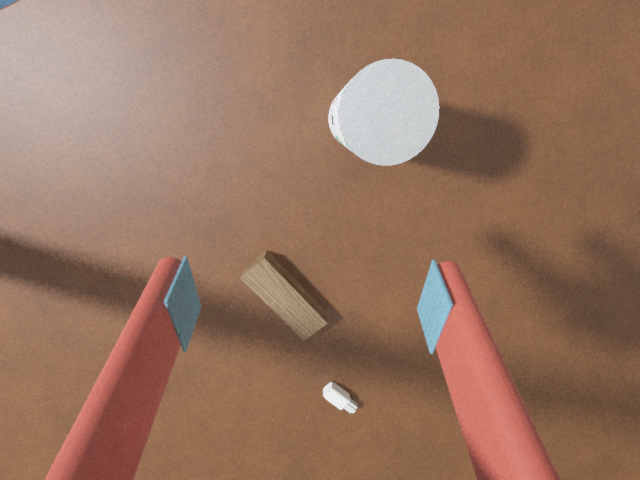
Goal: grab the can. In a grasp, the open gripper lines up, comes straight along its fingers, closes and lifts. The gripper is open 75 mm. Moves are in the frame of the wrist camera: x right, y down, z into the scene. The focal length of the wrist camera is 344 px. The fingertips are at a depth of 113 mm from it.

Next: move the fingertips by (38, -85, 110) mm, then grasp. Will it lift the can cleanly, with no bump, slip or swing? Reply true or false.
true
